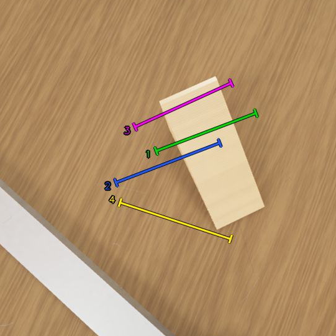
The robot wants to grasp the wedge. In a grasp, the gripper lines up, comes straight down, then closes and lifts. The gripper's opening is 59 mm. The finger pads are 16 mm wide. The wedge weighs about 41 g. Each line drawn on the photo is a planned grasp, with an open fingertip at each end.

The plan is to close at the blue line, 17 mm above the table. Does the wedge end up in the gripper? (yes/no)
no
